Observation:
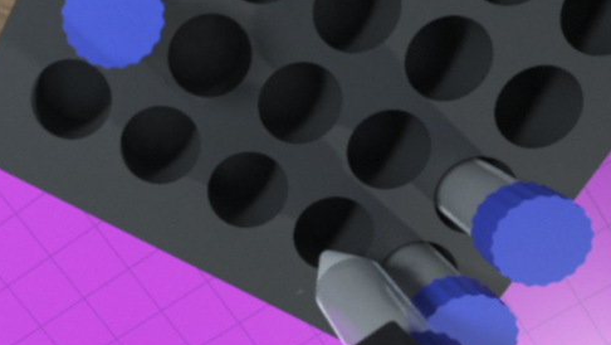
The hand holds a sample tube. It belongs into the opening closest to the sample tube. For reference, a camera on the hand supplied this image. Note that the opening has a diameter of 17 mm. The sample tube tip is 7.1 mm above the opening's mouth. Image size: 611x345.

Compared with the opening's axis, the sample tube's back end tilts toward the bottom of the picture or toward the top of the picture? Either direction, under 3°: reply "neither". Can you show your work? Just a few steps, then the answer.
Tip at (328, 257)
20 mm back along its center line: (367, 311)
If it were straight, that would be at (355, 300)
The difference has a component of 10.9 px toward the bottom of the picture
At about 5.11 px/mm, that's 10.9 / 5.11 = 2.1 mm
Its back end leans asin(2.1 / 20) = 6° that way, so its tip points toward the top of the picture
Answer: Down
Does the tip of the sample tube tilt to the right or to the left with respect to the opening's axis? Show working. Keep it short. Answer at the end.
Tip at (328, 257)
20 mm back along its center line: (367, 311)
If it were straight, that would be at (355, 300)
The difference has a component of 13.7 px to the right
At about 5.7 px/mm, that's 13.7 / 5.7 = 2.4 mm
Its back end leans asin(2.4 / 20) = 7° that way, so its tip points to the left
Answer: Left
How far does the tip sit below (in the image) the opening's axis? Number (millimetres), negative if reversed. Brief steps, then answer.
Tip at (328, 257), opening at (333, 234)
Gap along the axis ≈ 7.1 mm
Pushed straight in, it lands at (320, 244)
Its miss has a component of 10.7 px toward the bottom of the picture
Scale that way ≈ 4.4 px/mm
Offset = 10.7 / 4.4 = 2.4 mm
Answer: 2.4
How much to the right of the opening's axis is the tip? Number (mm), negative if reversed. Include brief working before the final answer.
Tip at (328, 257), opening at (333, 234)
Gap along the axis ≈ 7.1 mm
Pushed straight in, it lands at (320, 244)
Its miss has a component of 12.2 px to the left
Scale that way ≈ 4.77 px/mm
Offset = 12.2 / 4.77 = 2.6 mm
Answer: -2.6
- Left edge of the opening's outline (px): (293, 233)
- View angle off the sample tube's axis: 35°
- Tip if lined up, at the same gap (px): (342, 246)
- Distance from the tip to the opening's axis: 3.5 mm
